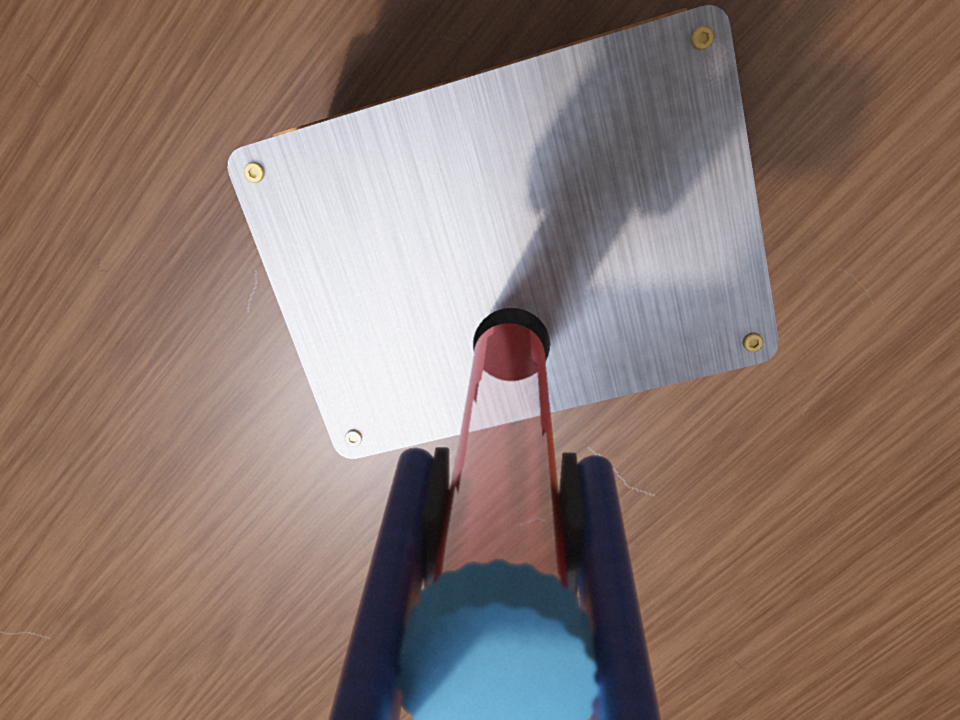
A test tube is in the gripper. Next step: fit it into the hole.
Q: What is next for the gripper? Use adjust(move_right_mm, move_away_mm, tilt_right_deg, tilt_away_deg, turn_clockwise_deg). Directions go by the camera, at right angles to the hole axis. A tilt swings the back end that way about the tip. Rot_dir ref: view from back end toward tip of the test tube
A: adjust(0.4, -0.2, 0, 0, 0)
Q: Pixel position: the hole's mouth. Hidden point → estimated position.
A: (511, 345)
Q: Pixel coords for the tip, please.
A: (509, 355)
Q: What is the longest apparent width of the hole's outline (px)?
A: 78 px
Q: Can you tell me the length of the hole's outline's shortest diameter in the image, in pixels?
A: 73 px
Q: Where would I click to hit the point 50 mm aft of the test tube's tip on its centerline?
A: (504, 469)
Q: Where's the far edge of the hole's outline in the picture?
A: (510, 381)
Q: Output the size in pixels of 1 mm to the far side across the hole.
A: 4.3
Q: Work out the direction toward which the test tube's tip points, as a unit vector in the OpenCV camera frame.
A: [0.05, -0.34, 0.94]
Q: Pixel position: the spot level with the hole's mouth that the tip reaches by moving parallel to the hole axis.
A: (509, 346)
